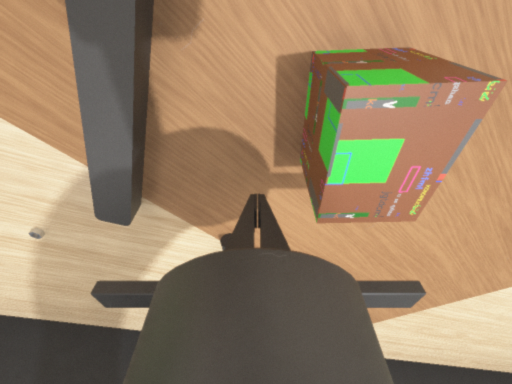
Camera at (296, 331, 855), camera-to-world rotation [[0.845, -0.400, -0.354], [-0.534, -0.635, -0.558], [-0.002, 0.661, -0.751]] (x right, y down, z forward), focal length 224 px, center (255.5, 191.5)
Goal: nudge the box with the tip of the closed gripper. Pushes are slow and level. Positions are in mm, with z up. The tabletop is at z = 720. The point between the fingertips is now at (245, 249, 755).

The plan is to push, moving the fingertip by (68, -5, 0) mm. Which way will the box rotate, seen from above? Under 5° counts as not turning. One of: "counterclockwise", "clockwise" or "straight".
counterclockwise

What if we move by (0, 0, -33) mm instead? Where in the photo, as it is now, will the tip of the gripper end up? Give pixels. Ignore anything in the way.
(257, 170)

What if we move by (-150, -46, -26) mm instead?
(160, 265)
